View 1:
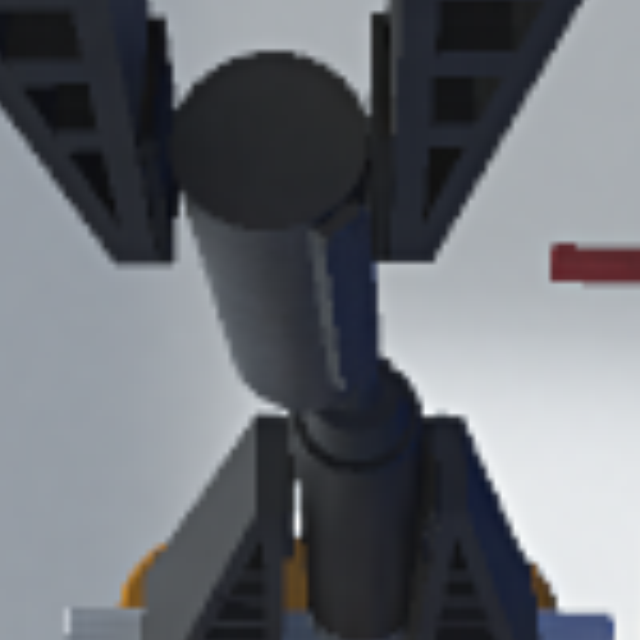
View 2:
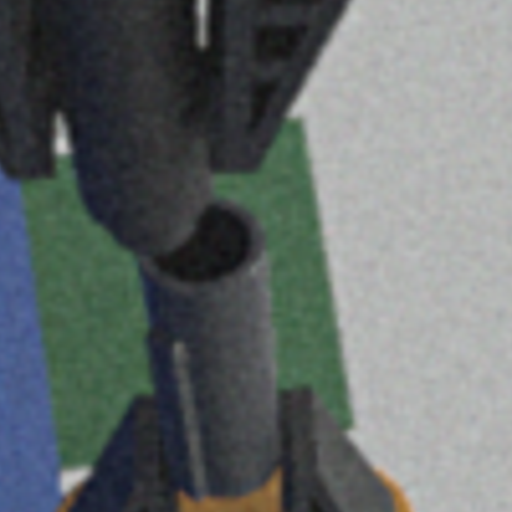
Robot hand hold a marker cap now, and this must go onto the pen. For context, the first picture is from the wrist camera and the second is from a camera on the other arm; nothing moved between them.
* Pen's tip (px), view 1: [354, 371]
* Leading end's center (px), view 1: [304, 340]
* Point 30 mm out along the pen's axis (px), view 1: [351, 251]
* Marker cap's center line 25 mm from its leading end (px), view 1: [291, 264]
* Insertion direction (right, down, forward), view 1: [0.06, 0.51, 0.86]
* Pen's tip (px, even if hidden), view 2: [154, 237]
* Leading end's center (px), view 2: [199, 242]
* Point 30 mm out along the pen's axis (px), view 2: [170, 340]
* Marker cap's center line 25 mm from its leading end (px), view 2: [213, 345]
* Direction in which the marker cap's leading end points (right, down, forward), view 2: [-0.11, -0.70, -0.71]
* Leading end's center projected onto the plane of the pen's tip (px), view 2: [197, 223]
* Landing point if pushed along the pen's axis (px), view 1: [306, 358]

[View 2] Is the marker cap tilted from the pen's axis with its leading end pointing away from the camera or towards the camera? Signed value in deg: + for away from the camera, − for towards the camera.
8

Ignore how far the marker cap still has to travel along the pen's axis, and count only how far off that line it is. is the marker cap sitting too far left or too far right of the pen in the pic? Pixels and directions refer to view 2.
too far right

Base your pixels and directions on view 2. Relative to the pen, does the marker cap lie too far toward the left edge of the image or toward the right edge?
It lies too far toward the right edge.

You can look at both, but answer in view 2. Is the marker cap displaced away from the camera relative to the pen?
Yes

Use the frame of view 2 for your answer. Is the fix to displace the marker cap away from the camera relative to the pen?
No
